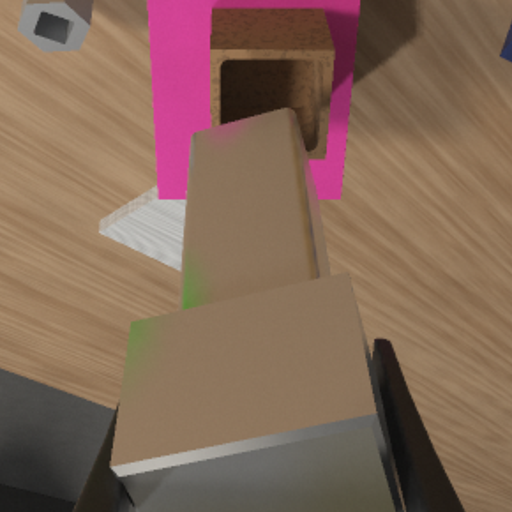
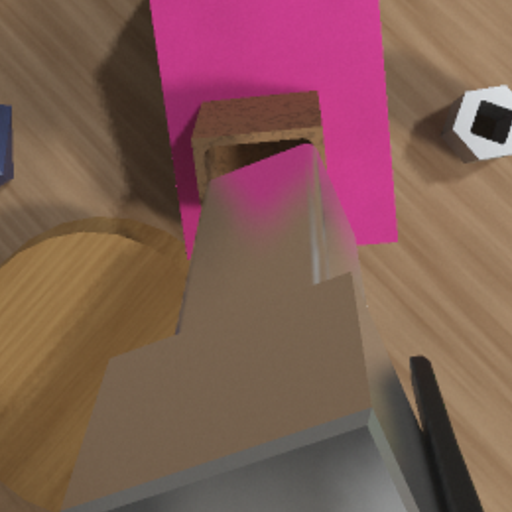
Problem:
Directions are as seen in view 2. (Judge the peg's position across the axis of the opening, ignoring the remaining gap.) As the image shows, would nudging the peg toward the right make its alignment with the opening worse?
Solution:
Yes
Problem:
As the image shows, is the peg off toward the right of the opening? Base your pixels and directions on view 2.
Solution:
Yes
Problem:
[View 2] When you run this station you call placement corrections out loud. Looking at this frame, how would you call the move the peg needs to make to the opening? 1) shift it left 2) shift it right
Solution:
1
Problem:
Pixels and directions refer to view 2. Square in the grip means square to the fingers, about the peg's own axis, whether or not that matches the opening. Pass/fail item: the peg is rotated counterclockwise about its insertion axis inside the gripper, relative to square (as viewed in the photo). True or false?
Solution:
True
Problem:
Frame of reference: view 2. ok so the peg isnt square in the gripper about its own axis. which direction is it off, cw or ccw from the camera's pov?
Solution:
ccw
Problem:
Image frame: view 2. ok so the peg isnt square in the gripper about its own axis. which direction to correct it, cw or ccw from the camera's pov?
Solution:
cw
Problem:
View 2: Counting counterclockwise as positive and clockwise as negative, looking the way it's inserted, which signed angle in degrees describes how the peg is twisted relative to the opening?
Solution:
16.8°
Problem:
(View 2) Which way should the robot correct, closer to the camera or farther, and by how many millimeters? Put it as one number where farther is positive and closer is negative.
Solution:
+4.9 mm
